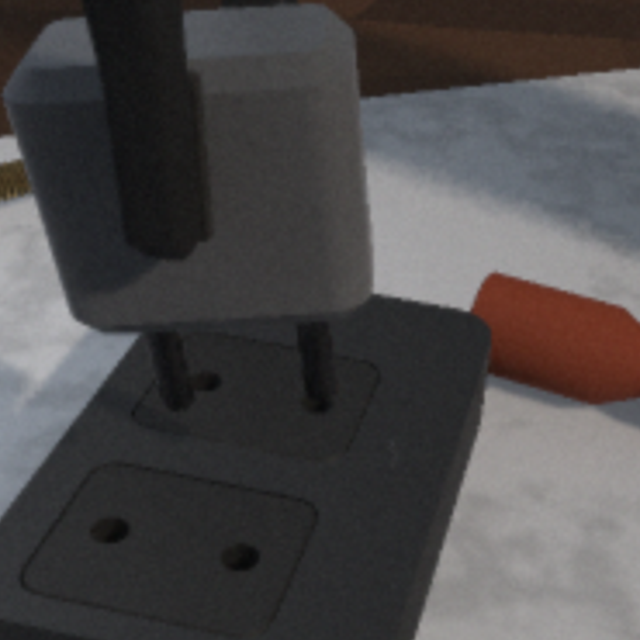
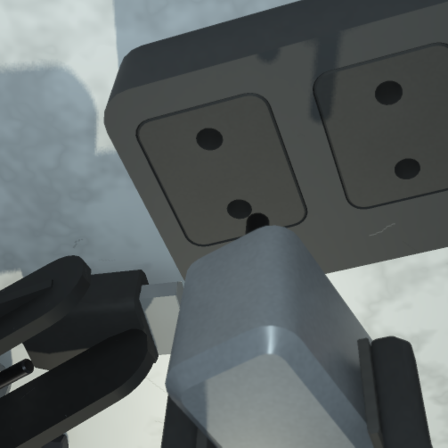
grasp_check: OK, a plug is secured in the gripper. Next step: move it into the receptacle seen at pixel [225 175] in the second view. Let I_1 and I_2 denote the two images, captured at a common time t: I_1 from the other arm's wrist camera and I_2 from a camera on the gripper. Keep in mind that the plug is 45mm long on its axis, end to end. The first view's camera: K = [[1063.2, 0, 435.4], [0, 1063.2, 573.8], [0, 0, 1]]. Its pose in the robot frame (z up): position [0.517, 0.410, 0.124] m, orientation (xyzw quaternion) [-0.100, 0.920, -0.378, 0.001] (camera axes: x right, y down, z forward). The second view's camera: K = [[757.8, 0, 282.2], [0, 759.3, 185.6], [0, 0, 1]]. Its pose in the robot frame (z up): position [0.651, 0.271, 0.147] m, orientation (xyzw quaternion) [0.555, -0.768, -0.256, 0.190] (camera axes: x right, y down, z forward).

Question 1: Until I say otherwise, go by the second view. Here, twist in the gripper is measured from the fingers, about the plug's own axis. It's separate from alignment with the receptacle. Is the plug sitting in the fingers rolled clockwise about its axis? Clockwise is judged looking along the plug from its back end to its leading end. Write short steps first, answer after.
Across its leading end, its midline runs from (275, 261) to (293, 252)
Square in the fingers, that would run from (273, 259) to (294, 254)
So it's rolled about 15° anticlockwise
So: No
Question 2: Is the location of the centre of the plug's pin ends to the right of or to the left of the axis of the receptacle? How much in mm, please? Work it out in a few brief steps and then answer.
Leading end at (284, 256), receptacle at (225, 175)
Gap along the axis ≈ 19.4 mm
Pushed straight in, it lands at (283, 195)
Its miss has a component of 59.0 px to the right
Scale that way ≈ 4.72 px/mm
Offset = 59.0 / 4.72 = 12.5 mm
So: Right, 12.5 mm
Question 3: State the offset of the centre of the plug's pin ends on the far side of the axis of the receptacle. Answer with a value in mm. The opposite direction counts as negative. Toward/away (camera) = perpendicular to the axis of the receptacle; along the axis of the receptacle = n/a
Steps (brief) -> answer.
The second view: leading end at (284, 256), receptacle at (225, 175)
The first view: leading end at (250, 399), receptacle at (174, 543)
Let g be the gap along the axis, d the offset away from the second view's camera, and s the offset to the right in the second view
s ≈ 12.5 mm
In the second view it looks 14.6 mm out along the axis: 0.59 g + 0.8 d - 0.05 s = 14.6
In the first view it looks 17.6 mm out along the axis: 0.72 g - 0.5 d + 0.47 s = 17.6
Solving: g = 19.5 mm, d = 4.6 mm
So: 4.6
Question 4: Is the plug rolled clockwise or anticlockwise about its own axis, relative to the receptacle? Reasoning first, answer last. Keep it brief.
Across its leading end, its midline runs from (275, 261) to (293, 252)
Matched to the receptacle, that would run from (273, 259) to (294, 254)
So it's rolled about 15° anticlockwise
So: Anticlockwise
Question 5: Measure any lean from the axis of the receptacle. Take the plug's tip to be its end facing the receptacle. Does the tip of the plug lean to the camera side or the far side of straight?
It leans to the far side, by 7°.
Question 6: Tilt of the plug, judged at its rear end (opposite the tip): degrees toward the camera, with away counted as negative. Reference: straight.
7°
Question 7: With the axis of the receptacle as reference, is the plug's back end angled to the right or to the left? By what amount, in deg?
Left, 1°
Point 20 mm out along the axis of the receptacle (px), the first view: (158, 429)
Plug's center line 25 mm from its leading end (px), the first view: (215, 218)
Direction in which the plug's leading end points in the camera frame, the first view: [0.04, 0.73, 0.68]
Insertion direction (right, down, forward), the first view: [-0.07, 0.70, 0.71]
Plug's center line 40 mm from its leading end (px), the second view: (282, 413)
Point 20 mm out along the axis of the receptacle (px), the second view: (219, 238)
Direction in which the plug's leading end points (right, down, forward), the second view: [0.01, -0.50, 0.87]
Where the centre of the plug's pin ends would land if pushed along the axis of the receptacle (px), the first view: (257, 508)
